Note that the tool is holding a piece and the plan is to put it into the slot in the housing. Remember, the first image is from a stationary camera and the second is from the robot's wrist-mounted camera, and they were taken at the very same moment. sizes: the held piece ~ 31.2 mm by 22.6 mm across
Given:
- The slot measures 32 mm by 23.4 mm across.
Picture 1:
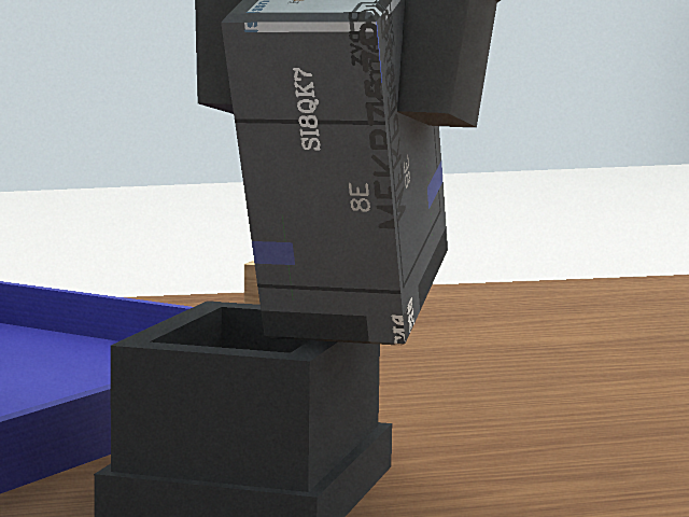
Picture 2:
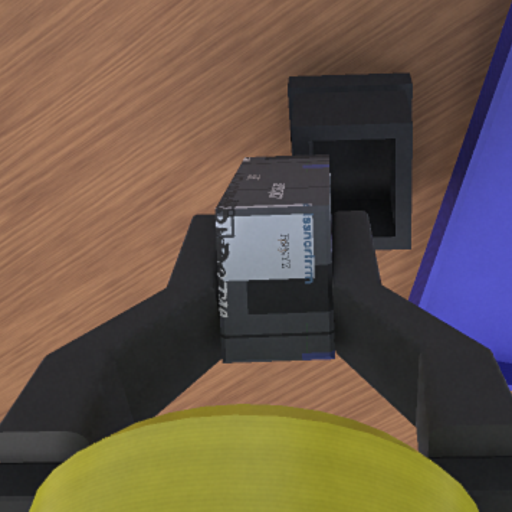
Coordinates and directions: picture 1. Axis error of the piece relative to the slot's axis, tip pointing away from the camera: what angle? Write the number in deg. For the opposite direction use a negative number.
18
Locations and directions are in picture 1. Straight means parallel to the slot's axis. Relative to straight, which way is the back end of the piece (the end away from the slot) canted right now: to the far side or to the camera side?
Camera side
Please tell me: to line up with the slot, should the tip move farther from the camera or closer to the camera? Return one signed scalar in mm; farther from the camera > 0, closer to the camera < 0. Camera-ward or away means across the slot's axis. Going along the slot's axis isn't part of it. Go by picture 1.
3.1
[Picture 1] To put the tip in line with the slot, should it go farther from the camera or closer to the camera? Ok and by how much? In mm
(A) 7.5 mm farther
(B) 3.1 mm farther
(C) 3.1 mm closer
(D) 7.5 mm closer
B
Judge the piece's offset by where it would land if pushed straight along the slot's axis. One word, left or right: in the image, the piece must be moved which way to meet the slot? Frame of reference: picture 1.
left
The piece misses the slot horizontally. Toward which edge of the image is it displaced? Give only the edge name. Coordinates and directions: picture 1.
right
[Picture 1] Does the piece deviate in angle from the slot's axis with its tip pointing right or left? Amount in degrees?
Right, 7 deg
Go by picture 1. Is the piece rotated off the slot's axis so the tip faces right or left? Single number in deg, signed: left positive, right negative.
-7
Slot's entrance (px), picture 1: [253, 328]
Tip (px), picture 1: [360, 296]
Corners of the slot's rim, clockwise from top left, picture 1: [148, 341], [221, 306], [348, 315], [290, 352]
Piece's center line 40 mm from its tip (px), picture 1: [336, 63]
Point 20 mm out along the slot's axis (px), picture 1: [254, 207]
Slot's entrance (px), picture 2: [353, 190]
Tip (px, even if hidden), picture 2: [289, 212]
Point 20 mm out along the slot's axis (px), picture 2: [355, 234]
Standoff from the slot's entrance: 6.1 mm
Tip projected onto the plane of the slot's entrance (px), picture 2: [290, 199]
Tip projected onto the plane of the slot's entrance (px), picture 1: [359, 333]
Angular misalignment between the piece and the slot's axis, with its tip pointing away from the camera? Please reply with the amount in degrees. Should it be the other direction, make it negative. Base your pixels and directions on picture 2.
19
